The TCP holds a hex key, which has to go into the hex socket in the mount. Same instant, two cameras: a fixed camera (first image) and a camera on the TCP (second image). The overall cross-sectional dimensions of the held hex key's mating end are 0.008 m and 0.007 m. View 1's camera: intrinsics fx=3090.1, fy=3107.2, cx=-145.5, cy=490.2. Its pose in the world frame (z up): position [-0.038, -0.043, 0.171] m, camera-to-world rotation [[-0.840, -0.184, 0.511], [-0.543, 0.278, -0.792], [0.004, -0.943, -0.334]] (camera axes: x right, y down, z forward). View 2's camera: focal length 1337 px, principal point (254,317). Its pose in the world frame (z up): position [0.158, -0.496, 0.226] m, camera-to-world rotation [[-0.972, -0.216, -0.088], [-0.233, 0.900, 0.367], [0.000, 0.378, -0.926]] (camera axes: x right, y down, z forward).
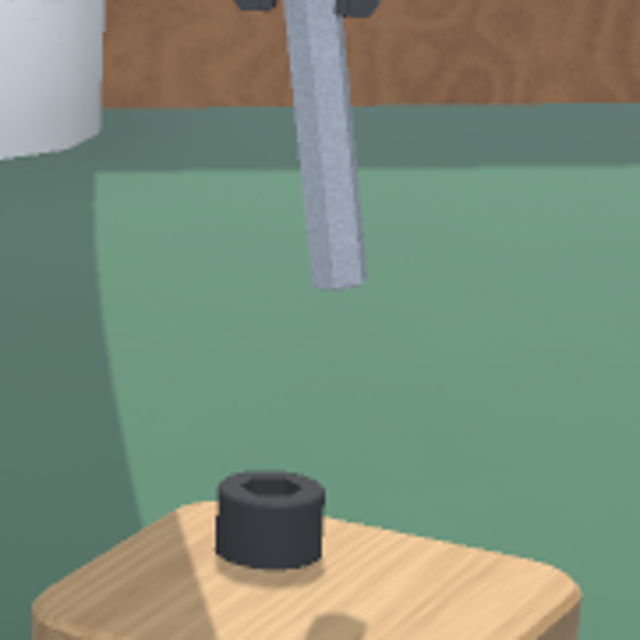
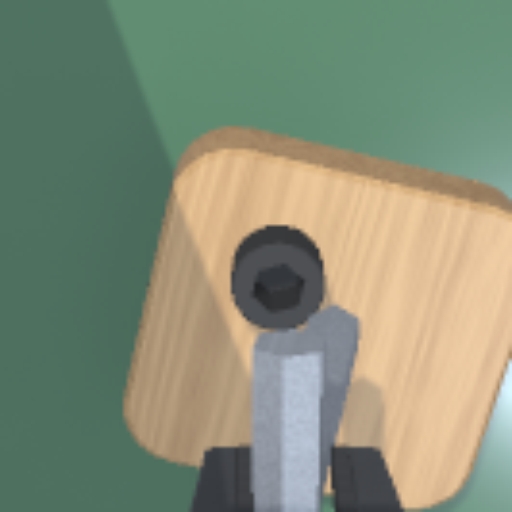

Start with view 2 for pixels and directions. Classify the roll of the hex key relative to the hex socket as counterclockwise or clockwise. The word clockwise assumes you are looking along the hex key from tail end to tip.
counterclockwise

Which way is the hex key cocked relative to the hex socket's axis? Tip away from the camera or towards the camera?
away

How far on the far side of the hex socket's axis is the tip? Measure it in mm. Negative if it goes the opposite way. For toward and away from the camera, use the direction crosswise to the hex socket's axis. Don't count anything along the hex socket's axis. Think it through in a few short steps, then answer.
View 2: tip at (334,329), hex socket at (278,288)
View 1: tip at (340,285), hex socket at (271,486)
Let g be the gap along the axis, d the offset away from view 2's camera, and s the offset to the right in view 2
s ≈ 7.7 mm
In view 2 it looks 6.1 mm out along the axis: 0.36 g + 0.93 d - 0.05 s = 6.1
In view 1 it looks 28.4 mm out along the axis: 0.94 g - 0.33 d - 0.03 s = 28.4
Solving: g = 29.0 mm, d = -4.2 mm
Answer: -4.2

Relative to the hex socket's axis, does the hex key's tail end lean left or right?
left

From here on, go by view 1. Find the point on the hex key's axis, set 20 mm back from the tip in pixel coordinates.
(326,142)

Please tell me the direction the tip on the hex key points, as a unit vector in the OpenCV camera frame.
[0.14, 0.96, 0.25]

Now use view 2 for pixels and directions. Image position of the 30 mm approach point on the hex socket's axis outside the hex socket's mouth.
(282,365)

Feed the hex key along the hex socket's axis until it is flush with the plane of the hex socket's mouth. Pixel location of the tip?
(324,259)

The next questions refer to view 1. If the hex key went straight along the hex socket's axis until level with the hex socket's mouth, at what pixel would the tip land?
(328,481)

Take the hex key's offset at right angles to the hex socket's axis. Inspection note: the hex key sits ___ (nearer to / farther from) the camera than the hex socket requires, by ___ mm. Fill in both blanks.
Farther from, 3.5 mm

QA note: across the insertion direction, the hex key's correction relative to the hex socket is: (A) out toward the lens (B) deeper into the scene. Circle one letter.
A

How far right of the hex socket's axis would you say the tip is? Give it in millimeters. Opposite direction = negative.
8.0

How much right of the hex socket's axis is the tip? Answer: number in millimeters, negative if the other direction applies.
8.0
